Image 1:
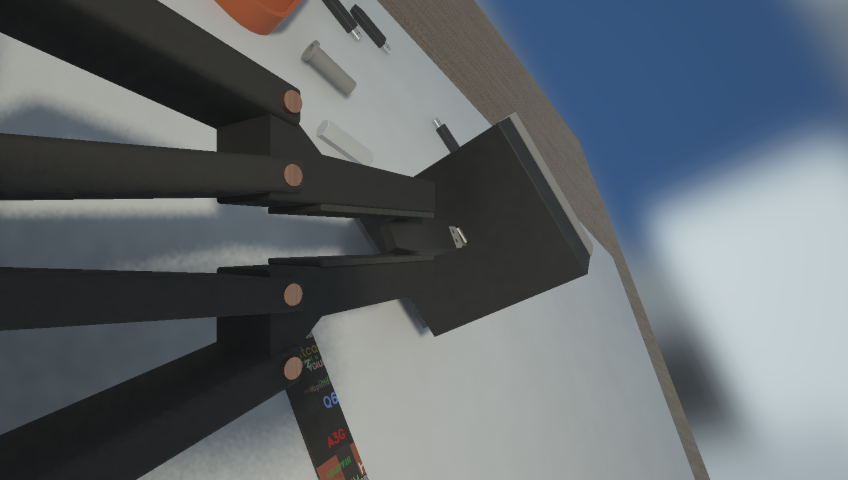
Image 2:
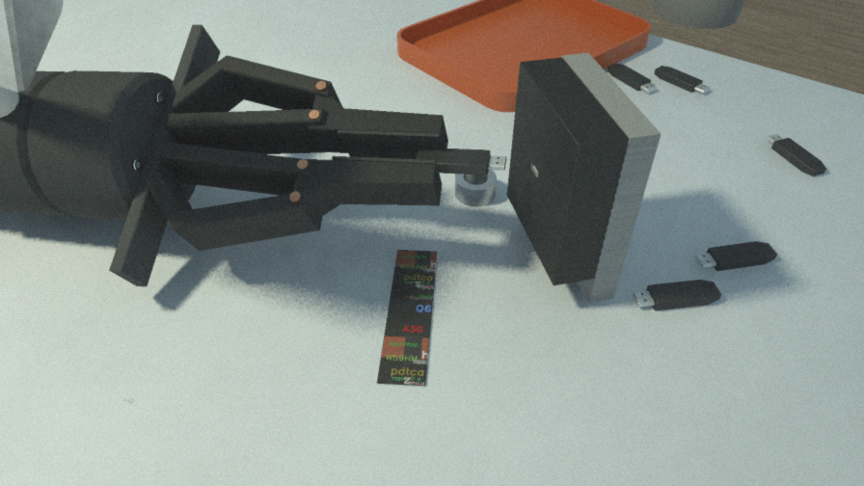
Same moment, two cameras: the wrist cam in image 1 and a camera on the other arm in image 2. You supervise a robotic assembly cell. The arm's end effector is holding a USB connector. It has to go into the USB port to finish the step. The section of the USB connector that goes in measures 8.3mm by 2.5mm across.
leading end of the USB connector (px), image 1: (457, 237)
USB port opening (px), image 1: (461, 235)
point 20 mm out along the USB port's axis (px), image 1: (444, 254)
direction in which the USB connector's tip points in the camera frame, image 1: [0.60, 0.00, 0.80]
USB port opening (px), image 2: (534, 170)
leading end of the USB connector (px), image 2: (505, 163)
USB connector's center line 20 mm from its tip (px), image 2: (458, 161)
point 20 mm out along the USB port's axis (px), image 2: (489, 176)
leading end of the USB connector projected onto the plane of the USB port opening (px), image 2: (533, 159)
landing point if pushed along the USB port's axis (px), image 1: (466, 226)
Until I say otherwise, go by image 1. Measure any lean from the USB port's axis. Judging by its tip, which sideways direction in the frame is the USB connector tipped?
Right
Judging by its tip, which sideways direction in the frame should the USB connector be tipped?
Left
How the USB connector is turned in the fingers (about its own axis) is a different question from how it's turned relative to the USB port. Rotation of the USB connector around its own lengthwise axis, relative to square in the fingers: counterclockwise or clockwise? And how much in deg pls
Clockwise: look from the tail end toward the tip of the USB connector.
24 deg counterclockwise
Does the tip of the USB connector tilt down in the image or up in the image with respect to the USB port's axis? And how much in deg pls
17 deg down
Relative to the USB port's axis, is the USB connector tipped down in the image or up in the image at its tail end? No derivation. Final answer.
up
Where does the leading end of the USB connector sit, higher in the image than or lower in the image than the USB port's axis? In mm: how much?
4.0 mm higher
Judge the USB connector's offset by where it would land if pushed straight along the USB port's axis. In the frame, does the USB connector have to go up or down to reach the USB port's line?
It has to go down in the frame.
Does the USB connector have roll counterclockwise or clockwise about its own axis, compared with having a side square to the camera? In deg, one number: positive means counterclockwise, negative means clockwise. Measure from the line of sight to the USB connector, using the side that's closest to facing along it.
+25
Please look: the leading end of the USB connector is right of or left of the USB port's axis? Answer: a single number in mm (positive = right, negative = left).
+2.2
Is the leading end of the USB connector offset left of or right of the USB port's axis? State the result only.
right
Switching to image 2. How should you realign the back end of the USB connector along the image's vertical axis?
Tilt it down
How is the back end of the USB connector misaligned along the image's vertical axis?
Tilted up
